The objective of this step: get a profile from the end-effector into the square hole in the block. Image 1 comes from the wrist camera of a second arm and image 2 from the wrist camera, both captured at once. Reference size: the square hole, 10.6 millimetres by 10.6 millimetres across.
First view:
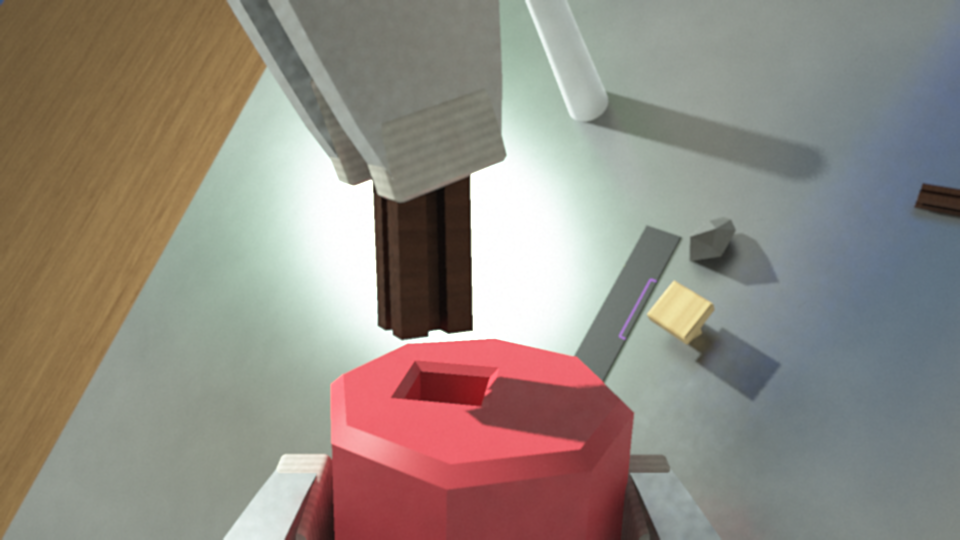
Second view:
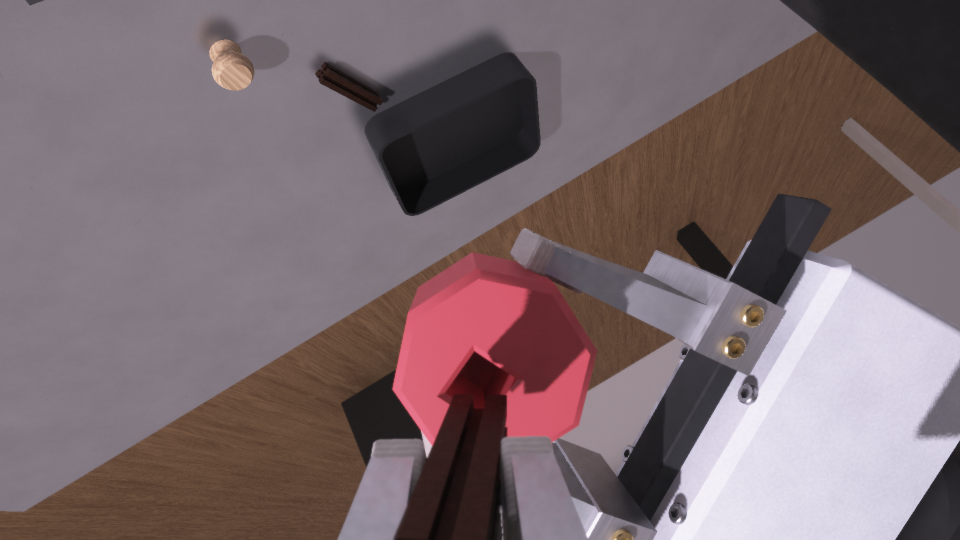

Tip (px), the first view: [424, 328]
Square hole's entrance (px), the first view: [448, 381]
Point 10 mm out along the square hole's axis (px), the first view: [449, 313]
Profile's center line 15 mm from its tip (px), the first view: [421, 217]
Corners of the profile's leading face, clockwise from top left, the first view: [377, 326], [443, 318], [474, 331], [401, 341]
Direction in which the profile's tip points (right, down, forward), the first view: [0.02, 0.99, 0.12]
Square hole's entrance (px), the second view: [481, 387]
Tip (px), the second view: [480, 419]
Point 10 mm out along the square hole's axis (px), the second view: [483, 405]
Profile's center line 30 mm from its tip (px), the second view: [461, 499]
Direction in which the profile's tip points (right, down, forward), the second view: [0.09, -0.11, 0.99]
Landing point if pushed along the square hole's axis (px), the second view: [479, 404]
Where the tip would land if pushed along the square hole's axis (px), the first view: [423, 384]
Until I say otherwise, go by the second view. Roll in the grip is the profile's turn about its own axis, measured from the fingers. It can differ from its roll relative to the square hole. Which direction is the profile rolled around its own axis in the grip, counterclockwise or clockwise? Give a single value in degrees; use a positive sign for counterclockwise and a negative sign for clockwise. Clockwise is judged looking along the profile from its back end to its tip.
0
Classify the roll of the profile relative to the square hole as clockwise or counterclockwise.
Counterclockwise
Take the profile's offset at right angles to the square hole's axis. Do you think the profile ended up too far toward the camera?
No
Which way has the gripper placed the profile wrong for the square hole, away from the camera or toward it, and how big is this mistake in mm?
Away from the camera, 3 mm.
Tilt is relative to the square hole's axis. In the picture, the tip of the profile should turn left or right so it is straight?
left
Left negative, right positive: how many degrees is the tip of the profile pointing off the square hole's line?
7°
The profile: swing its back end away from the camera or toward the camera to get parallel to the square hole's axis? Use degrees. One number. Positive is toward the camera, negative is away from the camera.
-2
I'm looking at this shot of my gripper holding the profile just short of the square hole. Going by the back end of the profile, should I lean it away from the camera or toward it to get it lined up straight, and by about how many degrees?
Away from the camera, 2°
